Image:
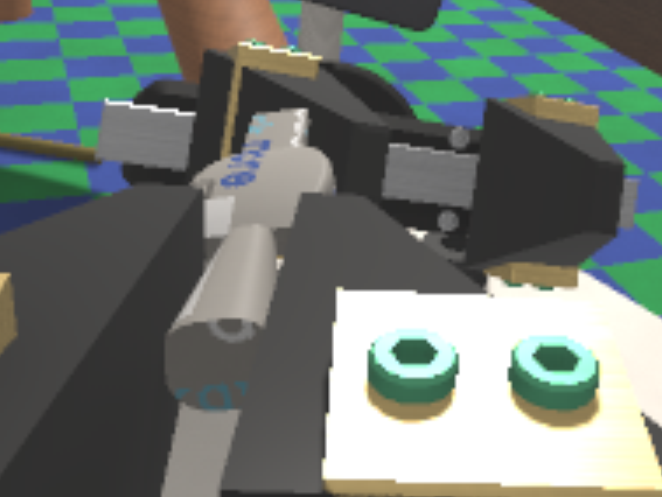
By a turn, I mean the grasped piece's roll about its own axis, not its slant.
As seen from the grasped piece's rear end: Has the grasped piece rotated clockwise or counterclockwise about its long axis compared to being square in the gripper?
Counterclockwise
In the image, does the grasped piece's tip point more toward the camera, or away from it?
Away
